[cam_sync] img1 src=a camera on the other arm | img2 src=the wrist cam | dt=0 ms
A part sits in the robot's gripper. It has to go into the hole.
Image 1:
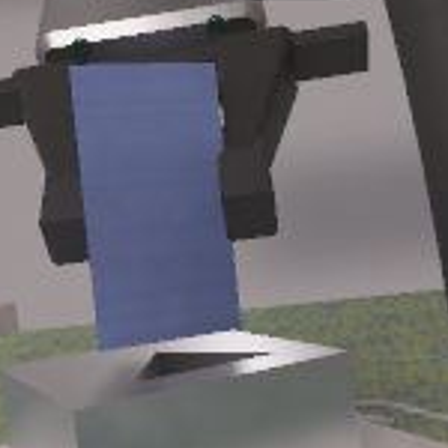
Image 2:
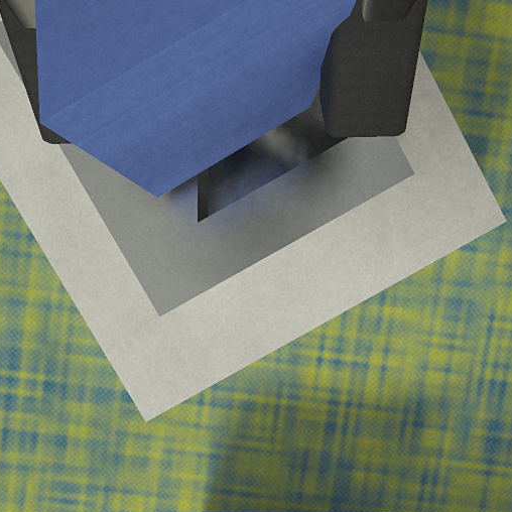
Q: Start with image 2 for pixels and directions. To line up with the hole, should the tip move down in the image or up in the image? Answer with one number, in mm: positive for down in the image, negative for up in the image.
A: 4.1
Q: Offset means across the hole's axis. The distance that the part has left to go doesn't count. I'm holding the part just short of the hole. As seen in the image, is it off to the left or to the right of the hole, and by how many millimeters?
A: To the left, 7.2 mm
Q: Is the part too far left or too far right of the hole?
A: left
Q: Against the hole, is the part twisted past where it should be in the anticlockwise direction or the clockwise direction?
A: anticlockwise
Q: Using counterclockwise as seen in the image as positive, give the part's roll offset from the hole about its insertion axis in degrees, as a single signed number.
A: 2
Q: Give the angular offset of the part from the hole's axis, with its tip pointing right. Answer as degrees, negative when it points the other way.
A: -1
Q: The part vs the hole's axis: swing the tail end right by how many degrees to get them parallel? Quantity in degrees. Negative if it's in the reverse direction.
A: -1
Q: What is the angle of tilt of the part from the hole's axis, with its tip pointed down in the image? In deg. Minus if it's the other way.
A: 1
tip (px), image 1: x=155, y=336
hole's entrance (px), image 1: x=189, y=361
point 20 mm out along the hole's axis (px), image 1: x=177, y=267
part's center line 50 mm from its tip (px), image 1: x=131, y=104
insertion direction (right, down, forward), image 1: [0.13, 0.99, 0.04]
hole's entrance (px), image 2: x=248, y=136
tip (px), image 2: x=207, y=106
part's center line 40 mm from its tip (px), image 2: x=180, y=7
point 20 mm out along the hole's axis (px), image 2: x=245, y=111
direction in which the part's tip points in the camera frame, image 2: [-0.05, -0.07, 1.00]
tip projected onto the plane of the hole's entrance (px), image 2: x=210, y=113
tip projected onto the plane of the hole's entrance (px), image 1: x=158, y=361
